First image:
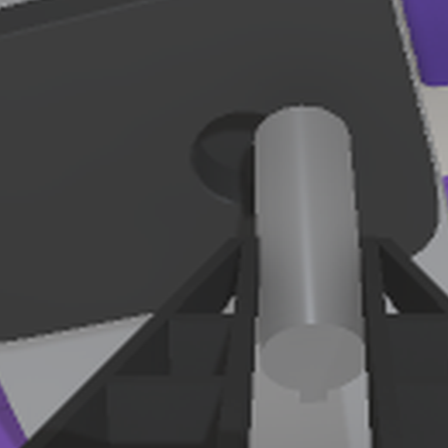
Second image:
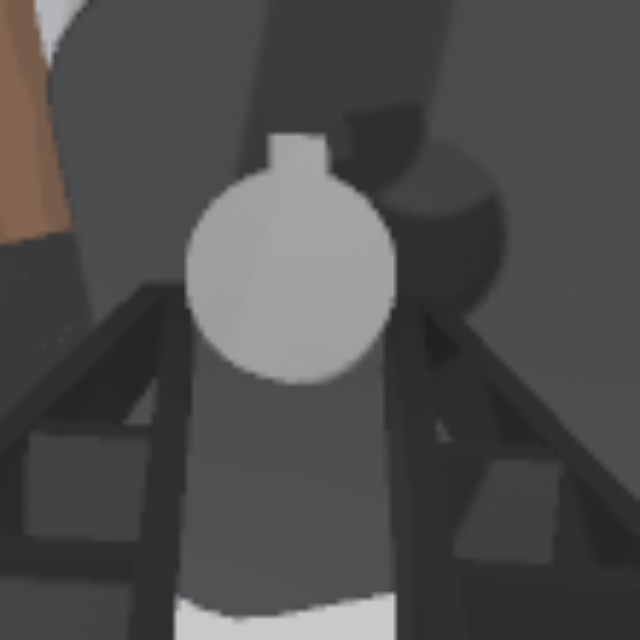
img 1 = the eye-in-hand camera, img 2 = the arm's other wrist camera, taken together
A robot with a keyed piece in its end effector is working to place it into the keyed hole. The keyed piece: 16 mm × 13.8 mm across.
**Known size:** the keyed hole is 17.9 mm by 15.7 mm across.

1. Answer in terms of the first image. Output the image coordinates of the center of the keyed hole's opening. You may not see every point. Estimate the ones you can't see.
(246, 159)
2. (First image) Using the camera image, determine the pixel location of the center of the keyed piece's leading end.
(301, 141)
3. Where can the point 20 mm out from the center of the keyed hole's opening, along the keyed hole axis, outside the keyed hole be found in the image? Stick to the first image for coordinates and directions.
(240, 237)
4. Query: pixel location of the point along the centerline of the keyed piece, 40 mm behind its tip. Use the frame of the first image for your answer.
(314, 357)
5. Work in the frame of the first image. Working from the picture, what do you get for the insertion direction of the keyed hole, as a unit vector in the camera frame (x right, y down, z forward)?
[0.00, -0.56, 0.83]
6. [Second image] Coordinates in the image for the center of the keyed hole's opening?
(406, 235)
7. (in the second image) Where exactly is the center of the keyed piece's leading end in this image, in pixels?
(300, 296)
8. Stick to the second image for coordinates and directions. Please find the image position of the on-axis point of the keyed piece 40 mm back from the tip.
(290, 274)
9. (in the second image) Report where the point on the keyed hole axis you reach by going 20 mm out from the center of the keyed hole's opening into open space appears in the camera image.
(421, 274)
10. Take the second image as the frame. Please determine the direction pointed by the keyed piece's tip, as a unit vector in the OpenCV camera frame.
[0.02, 0.06, 1.00]
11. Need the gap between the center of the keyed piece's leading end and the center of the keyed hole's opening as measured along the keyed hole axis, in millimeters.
2.9 mm
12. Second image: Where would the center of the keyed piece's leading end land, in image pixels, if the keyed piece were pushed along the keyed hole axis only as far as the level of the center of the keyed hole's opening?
(299, 290)
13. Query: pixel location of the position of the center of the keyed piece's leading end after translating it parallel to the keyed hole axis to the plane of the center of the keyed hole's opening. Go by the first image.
(301, 131)
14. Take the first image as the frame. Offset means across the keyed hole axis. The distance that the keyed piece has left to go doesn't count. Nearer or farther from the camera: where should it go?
farther
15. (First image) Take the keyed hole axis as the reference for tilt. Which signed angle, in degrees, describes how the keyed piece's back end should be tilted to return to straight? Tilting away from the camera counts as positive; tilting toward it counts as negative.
-11°
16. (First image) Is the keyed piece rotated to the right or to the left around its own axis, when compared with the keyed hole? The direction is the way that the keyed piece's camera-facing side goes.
right
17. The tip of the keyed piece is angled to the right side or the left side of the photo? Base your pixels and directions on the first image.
It is angled to the left side.
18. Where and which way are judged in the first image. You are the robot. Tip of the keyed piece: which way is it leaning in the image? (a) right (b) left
b
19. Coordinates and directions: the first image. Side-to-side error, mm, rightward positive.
8.0 mm
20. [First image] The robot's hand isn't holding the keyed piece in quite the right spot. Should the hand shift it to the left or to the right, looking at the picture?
It should shift it to the left.
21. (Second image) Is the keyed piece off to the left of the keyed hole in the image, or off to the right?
It's off to the left.
